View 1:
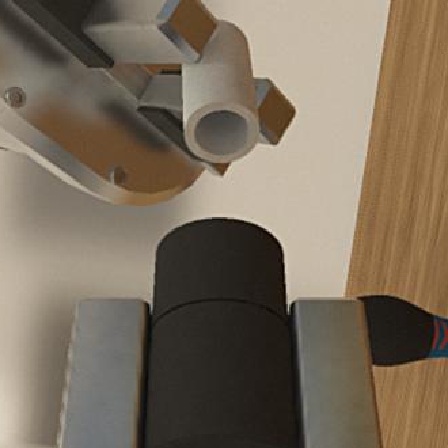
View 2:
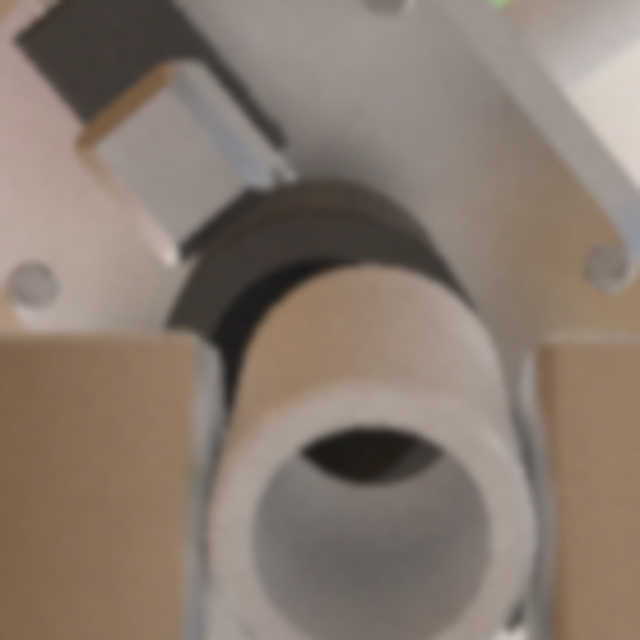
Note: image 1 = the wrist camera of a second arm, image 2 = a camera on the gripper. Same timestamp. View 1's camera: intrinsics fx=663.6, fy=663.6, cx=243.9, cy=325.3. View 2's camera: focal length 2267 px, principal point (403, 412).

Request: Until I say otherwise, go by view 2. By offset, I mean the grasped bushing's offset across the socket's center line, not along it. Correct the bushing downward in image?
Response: Yes
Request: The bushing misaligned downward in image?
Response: No
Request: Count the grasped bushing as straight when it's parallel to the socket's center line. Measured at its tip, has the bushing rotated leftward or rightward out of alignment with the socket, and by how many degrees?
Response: Rightward, 2°
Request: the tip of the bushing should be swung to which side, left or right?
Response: left
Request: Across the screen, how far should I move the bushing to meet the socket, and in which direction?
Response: 2.6 mm to the left
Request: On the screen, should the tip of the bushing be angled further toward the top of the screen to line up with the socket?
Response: No
